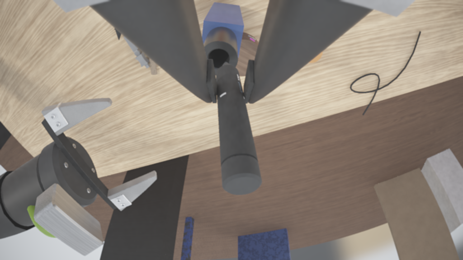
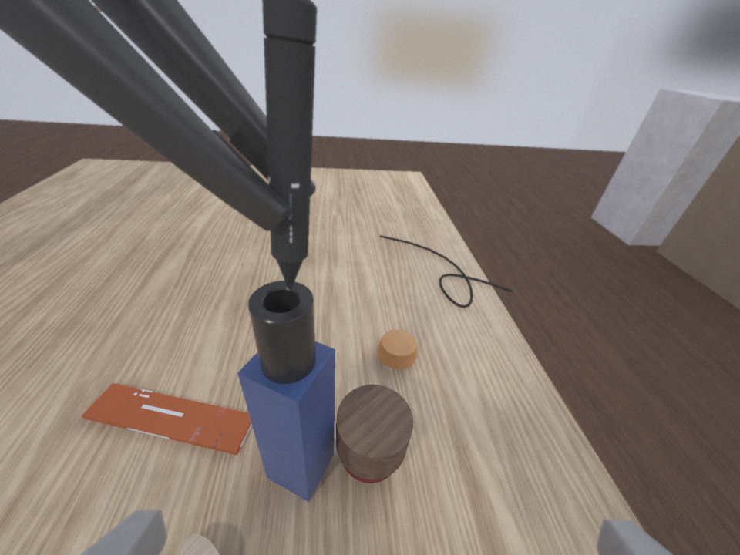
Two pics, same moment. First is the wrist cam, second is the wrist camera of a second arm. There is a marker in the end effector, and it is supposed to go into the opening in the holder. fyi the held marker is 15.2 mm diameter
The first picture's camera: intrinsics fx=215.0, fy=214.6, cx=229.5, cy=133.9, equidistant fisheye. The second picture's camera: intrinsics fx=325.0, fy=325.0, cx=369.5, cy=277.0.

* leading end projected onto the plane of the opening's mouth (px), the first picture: (225, 61)
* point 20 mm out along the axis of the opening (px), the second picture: (276, 262)
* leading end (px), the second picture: (289, 288)
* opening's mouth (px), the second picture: (281, 299)
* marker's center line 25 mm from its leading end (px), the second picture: (289, 239)
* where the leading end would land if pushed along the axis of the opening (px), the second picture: (290, 293)
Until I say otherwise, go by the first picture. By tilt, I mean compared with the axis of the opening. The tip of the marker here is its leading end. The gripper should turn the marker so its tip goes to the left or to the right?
So the tip goes to the right.
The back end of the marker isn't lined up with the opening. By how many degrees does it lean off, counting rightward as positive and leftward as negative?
+5°
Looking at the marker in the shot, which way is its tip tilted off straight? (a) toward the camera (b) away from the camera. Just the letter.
a
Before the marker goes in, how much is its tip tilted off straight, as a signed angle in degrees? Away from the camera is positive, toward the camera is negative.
-2°
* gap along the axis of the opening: 2.8 mm
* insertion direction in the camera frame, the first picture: [0.01, -0.68, 0.73]
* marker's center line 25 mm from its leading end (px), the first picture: (228, 79)
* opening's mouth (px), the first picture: (218, 59)
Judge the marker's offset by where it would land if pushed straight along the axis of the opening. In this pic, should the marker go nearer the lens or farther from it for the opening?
Nearer
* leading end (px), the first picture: (225, 62)
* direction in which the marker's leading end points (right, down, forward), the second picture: [-0.14, 0.83, 0.54]
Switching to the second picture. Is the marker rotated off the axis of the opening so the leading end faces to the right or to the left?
left
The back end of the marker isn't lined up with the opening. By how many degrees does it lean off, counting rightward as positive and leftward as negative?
+4°
